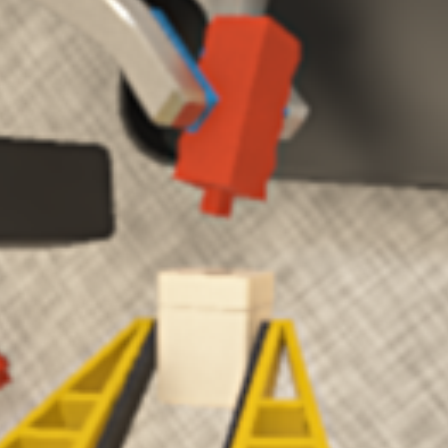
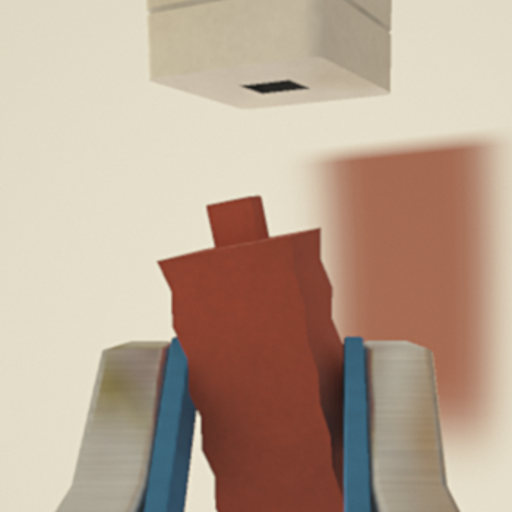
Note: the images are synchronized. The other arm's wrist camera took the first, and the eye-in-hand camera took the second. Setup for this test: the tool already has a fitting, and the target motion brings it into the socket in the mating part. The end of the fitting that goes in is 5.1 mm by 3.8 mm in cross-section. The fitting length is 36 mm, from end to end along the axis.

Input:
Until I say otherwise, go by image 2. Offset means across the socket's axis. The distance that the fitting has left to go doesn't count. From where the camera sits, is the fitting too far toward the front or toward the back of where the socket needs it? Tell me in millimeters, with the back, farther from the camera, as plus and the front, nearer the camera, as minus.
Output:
+4 mm

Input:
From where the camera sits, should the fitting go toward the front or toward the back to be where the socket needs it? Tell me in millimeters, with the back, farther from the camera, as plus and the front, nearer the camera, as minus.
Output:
-4 mm

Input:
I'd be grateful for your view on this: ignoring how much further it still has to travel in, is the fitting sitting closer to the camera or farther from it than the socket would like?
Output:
farther

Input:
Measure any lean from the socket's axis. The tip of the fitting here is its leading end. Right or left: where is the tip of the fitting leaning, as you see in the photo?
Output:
left

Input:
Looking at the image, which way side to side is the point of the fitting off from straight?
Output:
Left

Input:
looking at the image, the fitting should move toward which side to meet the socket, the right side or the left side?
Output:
the right side

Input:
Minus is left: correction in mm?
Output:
4 mm

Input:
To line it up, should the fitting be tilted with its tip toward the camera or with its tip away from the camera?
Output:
Tilt it 2° with its tip away from the camera.

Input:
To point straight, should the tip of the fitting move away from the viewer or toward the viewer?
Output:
away

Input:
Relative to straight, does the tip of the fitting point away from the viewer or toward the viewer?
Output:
toward
